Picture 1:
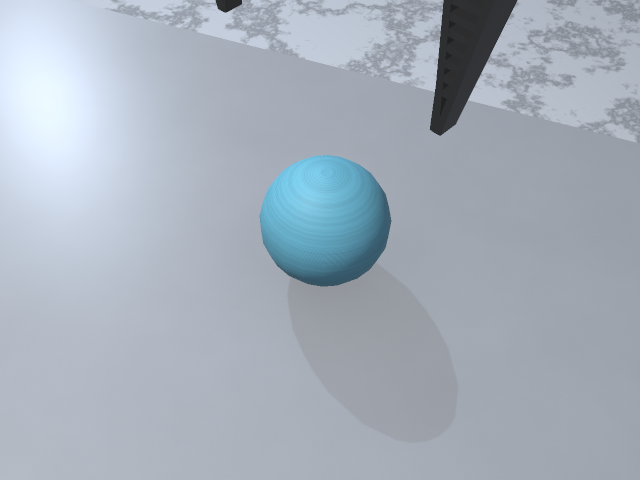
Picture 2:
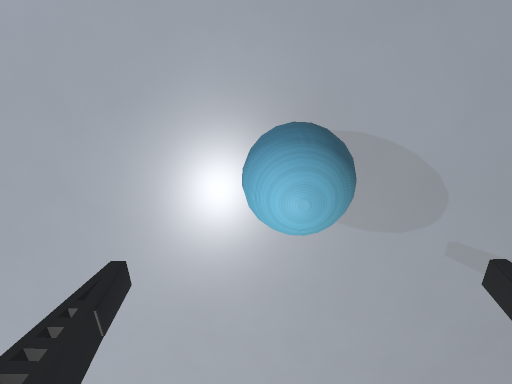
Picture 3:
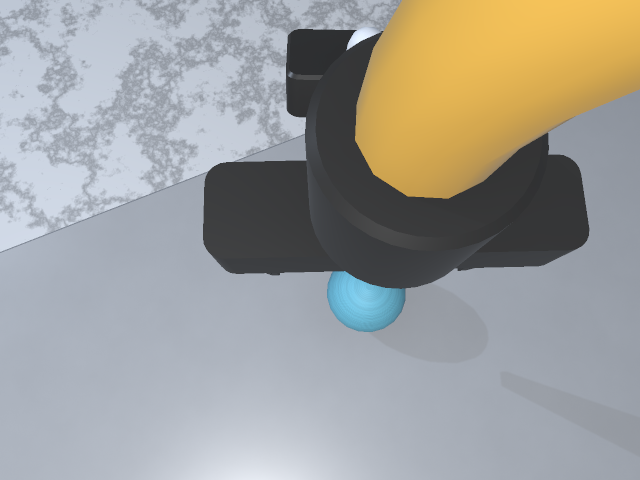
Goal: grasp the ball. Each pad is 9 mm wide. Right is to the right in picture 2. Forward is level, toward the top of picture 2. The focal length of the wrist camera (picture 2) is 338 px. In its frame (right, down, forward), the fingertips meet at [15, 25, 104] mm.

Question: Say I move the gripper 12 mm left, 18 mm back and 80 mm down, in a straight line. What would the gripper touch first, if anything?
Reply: Nothing

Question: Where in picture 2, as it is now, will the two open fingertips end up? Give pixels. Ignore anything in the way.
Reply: [166, 204] and [365, 201]

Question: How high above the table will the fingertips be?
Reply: 31 mm

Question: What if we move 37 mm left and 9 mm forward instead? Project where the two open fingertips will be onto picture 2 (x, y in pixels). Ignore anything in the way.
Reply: [5, 248] and [365, 246]

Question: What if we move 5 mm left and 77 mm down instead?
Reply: [175, 176] and [387, 173]

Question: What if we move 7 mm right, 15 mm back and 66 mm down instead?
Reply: [195, 212] and [413, 209]

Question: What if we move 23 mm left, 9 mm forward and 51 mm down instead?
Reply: [117, 181] and [367, 177]
